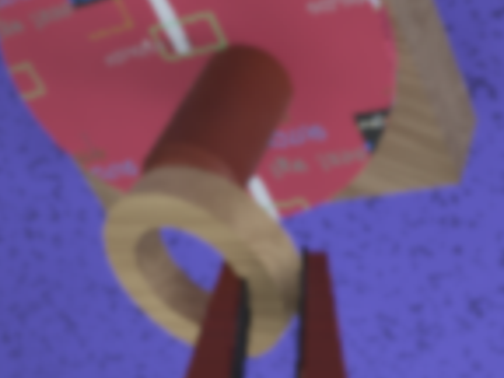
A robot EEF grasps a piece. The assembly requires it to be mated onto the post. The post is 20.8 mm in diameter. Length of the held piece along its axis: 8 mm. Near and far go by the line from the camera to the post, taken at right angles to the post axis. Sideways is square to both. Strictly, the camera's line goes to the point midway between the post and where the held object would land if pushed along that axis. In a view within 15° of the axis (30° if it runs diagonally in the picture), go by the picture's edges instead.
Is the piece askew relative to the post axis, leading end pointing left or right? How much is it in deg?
10° right
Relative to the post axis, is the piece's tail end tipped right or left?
left
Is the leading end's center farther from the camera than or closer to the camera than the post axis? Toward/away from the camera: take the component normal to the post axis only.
closer
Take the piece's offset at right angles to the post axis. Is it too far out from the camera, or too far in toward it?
Too far in toward the camera, 17.6 mm.
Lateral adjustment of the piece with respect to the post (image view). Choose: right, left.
Left
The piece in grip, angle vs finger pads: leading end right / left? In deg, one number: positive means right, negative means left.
26
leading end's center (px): (215, 250)
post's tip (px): (186, 192)
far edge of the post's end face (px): (173, 218)
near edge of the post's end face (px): (200, 164)
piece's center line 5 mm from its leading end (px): (199, 270)
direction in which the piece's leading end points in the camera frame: [0.42, -0.63, 0.66]
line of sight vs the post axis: 47°
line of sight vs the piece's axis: 54°
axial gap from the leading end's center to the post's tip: 25.2 mm
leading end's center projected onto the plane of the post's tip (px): (262, 156)
